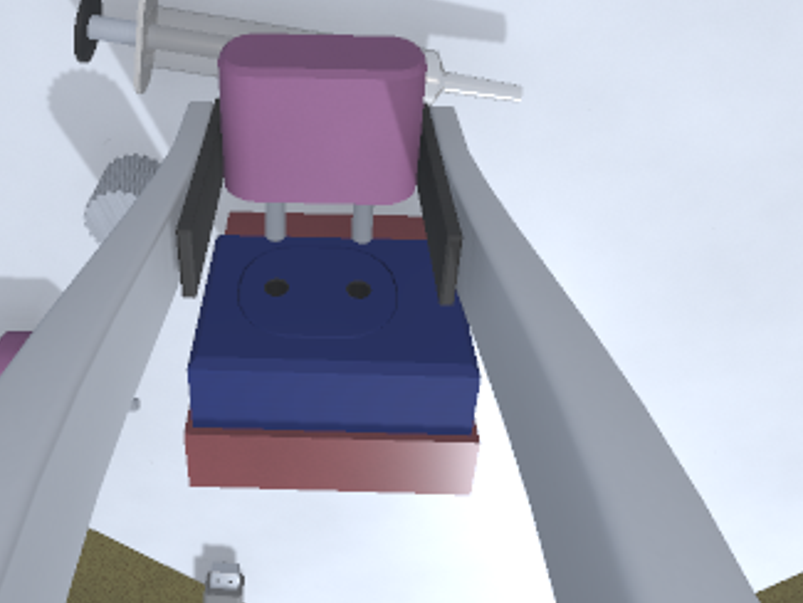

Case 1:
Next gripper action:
It's lined up and straight, so push it straight in.

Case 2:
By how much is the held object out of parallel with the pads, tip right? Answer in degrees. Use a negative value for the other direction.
0

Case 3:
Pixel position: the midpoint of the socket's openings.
(317, 288)

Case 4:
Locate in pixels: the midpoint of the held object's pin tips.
(318, 237)

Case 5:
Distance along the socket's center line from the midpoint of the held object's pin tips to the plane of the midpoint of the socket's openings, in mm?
14.9 mm

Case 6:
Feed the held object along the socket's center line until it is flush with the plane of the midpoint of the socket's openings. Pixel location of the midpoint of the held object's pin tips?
(317, 288)

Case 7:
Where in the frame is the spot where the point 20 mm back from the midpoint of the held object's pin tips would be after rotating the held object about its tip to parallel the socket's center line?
(320, 161)

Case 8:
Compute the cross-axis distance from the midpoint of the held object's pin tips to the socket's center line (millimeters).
0.0
